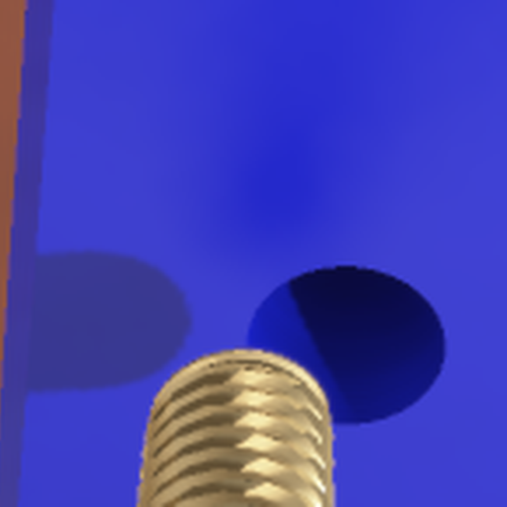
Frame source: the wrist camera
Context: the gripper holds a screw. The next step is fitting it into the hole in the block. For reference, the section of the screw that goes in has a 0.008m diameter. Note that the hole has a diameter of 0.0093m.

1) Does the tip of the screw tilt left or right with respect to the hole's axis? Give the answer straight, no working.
Left
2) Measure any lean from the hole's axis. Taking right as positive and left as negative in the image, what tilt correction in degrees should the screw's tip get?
4°
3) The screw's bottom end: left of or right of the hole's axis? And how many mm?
4.3 mm left
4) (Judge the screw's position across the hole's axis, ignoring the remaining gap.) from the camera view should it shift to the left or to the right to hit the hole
to the right
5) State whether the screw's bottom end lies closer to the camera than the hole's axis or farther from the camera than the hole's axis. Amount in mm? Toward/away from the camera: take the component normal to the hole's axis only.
1.8 mm closer
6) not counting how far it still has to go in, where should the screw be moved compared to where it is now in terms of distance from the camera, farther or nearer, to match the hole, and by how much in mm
farther, 1.8 mm
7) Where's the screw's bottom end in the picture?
(240, 419)
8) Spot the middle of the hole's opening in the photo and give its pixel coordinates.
(346, 346)
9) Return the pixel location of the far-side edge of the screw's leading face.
(232, 491)
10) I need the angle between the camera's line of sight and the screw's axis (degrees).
40
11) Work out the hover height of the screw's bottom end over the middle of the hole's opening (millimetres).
7.1
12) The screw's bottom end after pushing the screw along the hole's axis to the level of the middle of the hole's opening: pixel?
(258, 307)
